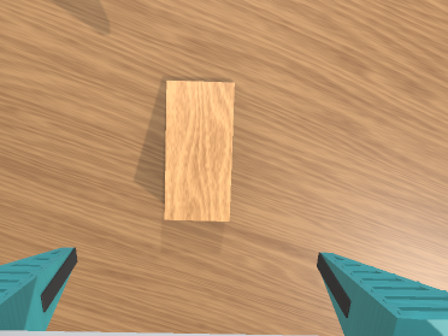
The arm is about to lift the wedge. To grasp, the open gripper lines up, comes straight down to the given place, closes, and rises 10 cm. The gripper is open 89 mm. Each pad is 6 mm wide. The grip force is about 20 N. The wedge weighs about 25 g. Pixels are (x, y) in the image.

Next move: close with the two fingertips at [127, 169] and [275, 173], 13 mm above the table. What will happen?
It's held firmly, and lifts cleanly.
